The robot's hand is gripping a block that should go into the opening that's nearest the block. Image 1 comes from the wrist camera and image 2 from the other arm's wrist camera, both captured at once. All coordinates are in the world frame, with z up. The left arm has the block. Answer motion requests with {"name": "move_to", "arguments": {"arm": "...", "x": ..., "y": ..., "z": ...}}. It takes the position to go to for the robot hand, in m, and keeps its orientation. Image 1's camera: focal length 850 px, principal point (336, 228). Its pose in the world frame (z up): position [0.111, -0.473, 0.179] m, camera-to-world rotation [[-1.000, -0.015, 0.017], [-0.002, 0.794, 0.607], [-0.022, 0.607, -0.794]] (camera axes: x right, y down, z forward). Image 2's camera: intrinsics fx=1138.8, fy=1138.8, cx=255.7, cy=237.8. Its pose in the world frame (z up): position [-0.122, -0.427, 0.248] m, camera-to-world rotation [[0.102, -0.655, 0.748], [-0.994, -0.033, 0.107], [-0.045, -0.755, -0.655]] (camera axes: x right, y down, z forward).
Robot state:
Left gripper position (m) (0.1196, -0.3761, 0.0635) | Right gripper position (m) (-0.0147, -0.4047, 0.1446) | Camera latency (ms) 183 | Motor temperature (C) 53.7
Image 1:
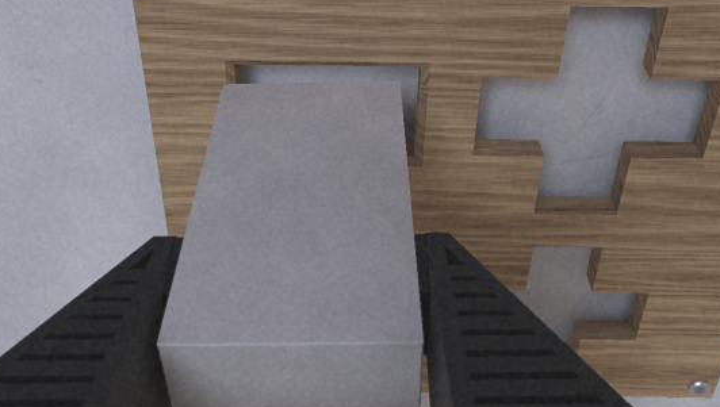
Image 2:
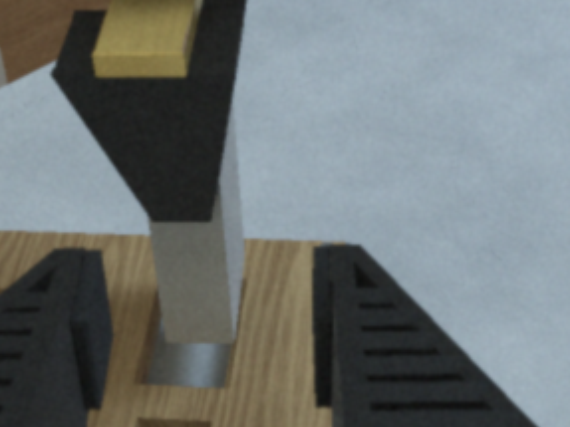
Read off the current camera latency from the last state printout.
183 ms

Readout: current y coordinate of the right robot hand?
-0.4047

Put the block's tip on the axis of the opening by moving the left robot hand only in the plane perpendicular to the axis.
{"name": "move_to", "arguments": {"arm": "left", "x": 0.1168, "y": -0.3713, "z": 0.0635}}
